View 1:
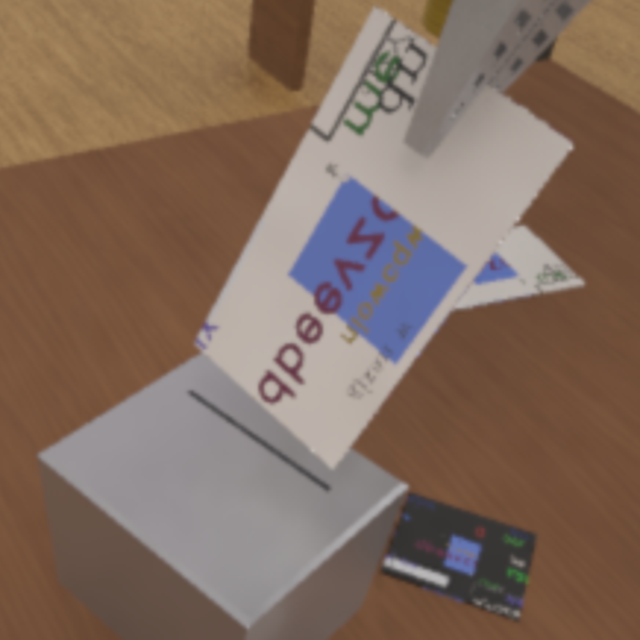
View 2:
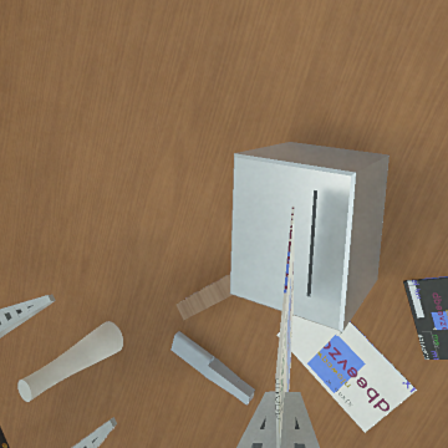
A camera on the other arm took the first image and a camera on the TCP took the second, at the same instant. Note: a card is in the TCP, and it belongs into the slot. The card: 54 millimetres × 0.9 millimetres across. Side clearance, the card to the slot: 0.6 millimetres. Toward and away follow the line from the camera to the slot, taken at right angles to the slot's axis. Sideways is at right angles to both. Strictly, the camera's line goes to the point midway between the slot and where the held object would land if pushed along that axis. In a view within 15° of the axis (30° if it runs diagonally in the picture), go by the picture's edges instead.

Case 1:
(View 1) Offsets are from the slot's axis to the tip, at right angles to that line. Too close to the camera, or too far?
Too close.
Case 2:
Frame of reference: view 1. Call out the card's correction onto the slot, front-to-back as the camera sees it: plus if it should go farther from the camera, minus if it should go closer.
+2.9 mm
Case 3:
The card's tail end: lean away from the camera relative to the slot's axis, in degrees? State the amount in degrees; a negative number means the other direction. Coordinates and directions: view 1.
+17
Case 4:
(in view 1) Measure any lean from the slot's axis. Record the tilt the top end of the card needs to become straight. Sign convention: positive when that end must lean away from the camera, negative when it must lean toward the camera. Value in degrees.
-17°
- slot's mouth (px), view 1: [256, 438]
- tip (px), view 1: [262, 404]
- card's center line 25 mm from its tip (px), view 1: [311, 325]
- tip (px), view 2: [293, 259]
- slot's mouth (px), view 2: [312, 244]
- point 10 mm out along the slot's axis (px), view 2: [302, 252]
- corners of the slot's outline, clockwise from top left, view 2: [313, 190], [317, 191], [310, 296], [306, 295]
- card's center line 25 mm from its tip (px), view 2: [290, 295]
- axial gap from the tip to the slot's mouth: 15.3 mm
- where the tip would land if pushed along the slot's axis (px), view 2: [307, 247]
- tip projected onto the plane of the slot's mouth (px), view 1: [256, 445]
